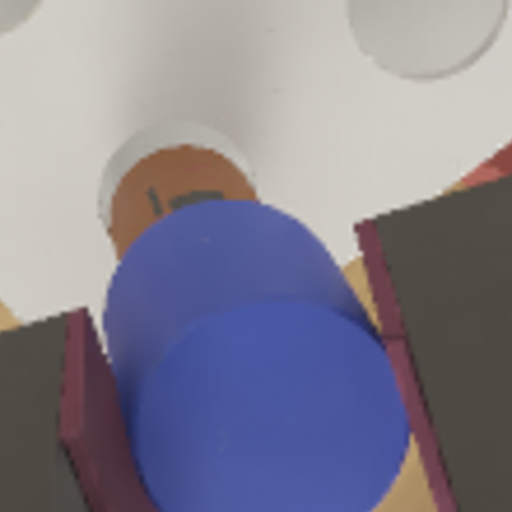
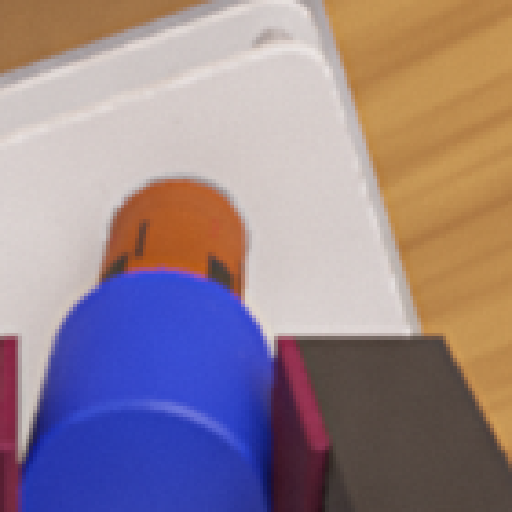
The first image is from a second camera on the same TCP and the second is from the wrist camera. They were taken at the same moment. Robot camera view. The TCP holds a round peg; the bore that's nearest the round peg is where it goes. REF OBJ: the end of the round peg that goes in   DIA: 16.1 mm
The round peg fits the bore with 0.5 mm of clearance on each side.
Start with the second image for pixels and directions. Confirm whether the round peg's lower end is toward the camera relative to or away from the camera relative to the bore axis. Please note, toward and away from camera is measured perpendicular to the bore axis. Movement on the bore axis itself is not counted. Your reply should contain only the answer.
Toward
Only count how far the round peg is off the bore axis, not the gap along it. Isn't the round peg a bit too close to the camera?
Yes
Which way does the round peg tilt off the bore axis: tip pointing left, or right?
Right
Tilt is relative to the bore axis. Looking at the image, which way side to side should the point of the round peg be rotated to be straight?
Left
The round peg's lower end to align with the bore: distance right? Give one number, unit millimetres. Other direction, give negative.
0
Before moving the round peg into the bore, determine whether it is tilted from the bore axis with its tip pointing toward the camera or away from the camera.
Toward
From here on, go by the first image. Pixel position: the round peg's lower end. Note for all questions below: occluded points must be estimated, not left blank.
(181, 213)
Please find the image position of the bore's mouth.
(177, 197)
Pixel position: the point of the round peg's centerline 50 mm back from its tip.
(250, 378)
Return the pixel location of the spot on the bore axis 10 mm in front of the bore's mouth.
(182, 228)
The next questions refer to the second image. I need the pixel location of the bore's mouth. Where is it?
(177, 242)
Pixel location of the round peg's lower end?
(178, 238)
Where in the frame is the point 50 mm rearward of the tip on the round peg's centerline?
(150, 450)
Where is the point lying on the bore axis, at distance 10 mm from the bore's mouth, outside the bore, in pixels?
(178, 274)
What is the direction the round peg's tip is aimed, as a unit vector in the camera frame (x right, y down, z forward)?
[0.12, -0.49, 0.87]
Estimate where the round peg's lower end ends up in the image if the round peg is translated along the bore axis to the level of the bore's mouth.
(177, 232)
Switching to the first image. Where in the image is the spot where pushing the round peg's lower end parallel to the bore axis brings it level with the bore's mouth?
(180, 207)
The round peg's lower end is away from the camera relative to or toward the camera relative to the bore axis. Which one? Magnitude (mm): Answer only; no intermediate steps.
Away, 1 mm
